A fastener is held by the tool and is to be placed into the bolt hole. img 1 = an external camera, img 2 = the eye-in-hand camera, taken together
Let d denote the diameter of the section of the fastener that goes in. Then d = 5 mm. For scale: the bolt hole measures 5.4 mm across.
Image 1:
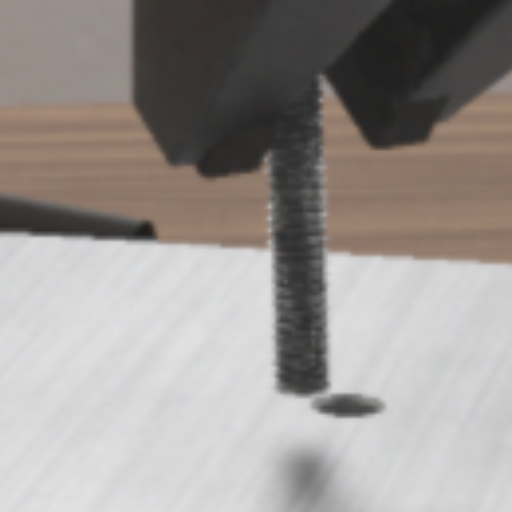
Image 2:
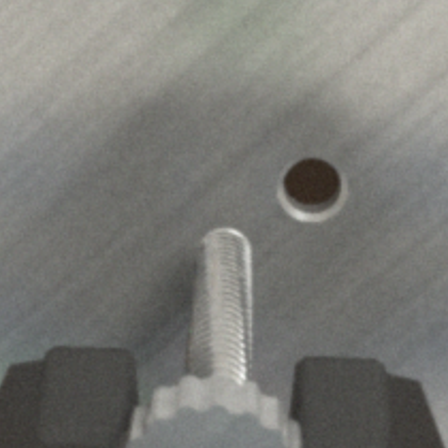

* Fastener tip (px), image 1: (302, 388)
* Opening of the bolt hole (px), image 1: (347, 405)
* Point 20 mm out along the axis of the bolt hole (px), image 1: (342, 179)
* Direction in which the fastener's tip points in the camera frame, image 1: [0.05, 0.99, 0.12]
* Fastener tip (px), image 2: (224, 253)
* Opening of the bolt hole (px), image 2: (312, 188)
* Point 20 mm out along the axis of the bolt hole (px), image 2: (325, 288)
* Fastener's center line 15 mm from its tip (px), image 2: (219, 336)
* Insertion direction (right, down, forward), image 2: [0.02, -0.16, 0.99]
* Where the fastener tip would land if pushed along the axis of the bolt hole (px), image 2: (225, 234)
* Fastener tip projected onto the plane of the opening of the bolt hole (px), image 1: (303, 435)

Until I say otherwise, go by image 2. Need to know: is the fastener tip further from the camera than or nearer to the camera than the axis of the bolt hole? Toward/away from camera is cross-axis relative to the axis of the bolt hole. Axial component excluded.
Further

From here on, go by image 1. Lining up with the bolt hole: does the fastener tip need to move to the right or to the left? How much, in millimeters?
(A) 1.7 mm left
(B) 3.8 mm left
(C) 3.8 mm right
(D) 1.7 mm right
C
